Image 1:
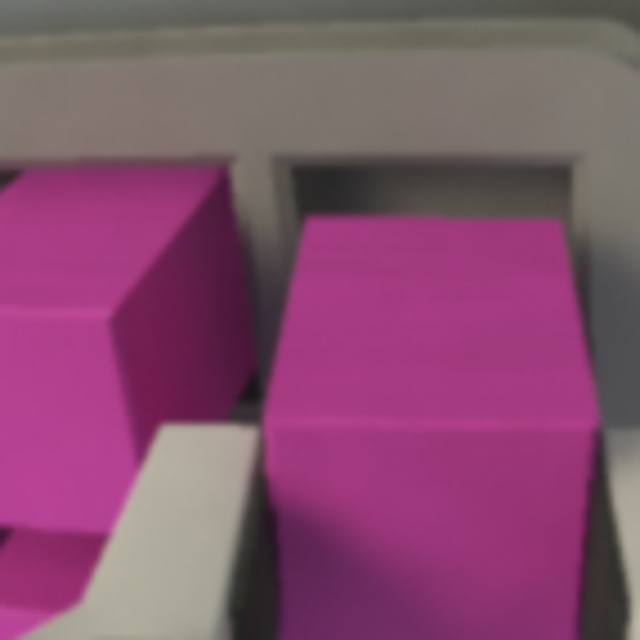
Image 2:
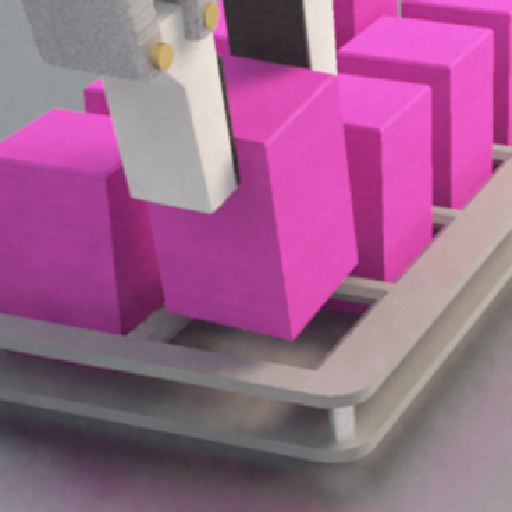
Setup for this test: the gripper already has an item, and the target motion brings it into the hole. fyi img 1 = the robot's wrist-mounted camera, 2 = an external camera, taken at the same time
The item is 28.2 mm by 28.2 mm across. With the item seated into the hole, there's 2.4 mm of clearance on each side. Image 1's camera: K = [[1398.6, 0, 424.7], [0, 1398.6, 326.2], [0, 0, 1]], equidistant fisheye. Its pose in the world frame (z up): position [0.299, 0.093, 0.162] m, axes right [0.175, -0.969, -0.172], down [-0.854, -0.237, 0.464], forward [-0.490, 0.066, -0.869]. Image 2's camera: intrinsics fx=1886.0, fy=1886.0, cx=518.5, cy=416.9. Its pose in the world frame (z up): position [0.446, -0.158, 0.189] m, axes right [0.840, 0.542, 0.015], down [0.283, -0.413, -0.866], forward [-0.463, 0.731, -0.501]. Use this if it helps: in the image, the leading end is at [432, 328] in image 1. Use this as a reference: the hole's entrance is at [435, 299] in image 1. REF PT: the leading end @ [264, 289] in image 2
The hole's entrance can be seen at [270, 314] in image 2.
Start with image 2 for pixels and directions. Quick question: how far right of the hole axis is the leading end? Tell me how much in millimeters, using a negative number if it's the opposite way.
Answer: -1
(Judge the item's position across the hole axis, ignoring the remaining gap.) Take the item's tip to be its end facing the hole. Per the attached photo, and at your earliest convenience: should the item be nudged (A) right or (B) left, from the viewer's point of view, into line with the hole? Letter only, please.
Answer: A
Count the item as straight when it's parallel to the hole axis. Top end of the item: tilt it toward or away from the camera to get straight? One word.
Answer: away
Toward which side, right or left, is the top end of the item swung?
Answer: left
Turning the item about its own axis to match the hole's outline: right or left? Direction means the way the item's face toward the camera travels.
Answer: Right
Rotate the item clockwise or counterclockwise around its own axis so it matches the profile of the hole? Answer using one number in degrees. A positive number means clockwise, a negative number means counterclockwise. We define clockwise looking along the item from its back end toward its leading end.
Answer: -4
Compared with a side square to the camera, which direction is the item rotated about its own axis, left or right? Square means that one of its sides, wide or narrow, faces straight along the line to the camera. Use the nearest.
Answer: Left
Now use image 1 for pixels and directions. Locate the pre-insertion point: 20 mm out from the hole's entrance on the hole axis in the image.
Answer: [405, 382]
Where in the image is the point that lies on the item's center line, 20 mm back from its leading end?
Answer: [431, 417]
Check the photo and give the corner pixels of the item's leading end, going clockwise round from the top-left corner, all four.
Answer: [313, 220], [552, 222], [542, 427], [320, 425]
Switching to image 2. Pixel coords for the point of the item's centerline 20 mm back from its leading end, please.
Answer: [251, 205]
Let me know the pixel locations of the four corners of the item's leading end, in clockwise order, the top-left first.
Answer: [238, 241], [353, 266], [291, 340], [172, 312]
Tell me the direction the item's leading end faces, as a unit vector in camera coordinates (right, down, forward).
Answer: [0.04, 0.78, 0.63]
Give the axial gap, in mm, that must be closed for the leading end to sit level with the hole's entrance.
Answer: 6 mm
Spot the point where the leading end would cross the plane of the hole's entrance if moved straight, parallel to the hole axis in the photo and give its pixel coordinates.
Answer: [265, 315]
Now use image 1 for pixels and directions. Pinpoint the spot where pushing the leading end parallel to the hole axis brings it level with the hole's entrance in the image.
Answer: [440, 305]
